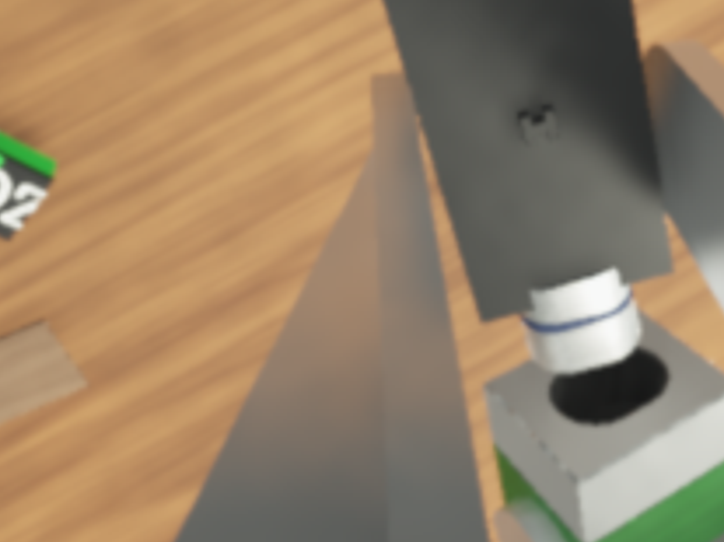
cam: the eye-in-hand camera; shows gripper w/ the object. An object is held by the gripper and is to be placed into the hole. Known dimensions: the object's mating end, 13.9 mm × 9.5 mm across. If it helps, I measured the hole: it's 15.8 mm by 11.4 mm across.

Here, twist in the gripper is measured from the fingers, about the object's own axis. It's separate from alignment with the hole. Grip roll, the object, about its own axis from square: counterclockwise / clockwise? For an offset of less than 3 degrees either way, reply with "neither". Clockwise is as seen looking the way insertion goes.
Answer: neither
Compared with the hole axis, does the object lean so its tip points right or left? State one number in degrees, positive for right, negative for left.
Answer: +5
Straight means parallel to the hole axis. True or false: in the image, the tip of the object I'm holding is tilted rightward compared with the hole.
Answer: True
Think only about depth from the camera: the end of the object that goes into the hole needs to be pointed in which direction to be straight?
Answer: Toward the camera
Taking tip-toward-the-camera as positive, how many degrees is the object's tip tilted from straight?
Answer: -4 degrees
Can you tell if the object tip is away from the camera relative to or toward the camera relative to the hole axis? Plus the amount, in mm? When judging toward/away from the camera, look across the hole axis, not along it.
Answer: toward, 5.2 mm
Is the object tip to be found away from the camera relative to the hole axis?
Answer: no
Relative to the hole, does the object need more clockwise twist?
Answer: No.
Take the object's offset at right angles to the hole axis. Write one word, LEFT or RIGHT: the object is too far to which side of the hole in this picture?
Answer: LEFT
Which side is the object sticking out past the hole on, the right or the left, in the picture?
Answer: left
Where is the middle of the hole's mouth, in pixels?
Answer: x=608, y=383
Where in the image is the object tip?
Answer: x=584, y=341
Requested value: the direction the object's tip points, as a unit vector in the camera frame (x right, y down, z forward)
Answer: [0.24, 0.81, 0.53]
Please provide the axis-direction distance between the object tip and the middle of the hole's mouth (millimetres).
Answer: 12.2 mm
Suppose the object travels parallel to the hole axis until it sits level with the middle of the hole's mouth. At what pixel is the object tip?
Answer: x=591, y=412
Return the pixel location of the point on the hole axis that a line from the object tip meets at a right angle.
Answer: x=602, y=312
